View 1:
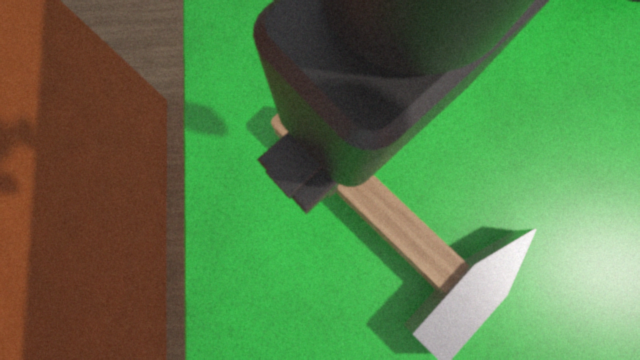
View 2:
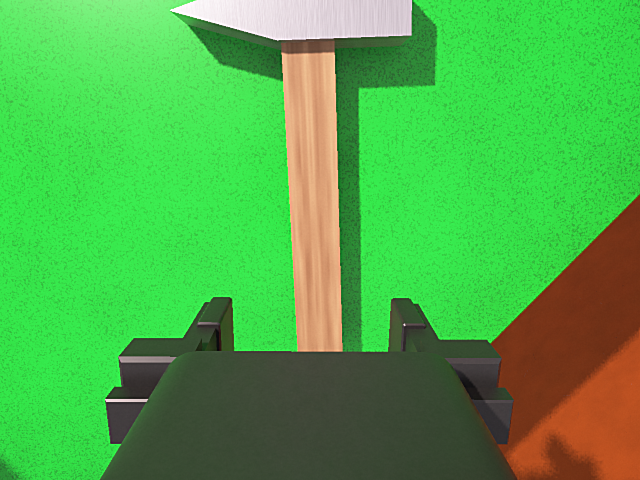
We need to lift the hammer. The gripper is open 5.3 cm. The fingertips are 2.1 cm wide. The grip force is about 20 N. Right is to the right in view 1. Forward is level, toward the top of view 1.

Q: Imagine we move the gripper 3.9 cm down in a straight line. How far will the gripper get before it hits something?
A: All the way
